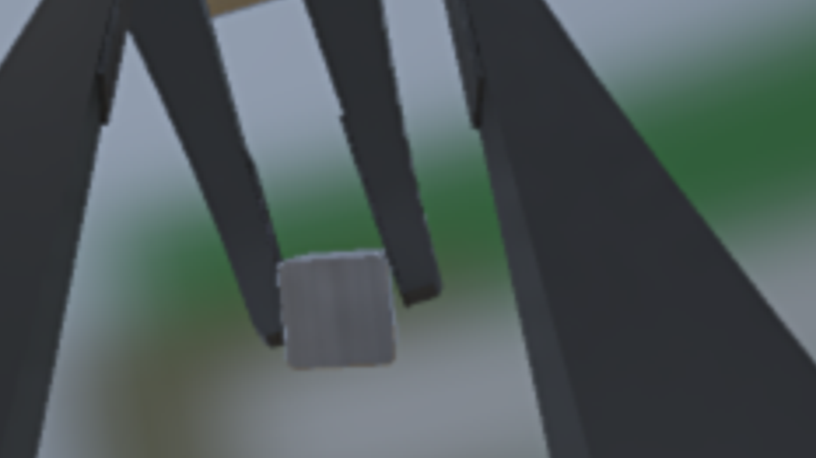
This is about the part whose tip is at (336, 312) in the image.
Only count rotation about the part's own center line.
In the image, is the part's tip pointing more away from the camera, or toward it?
toward

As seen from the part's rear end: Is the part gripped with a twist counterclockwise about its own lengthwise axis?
yes

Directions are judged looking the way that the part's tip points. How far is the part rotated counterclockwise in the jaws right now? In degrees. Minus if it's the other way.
+13
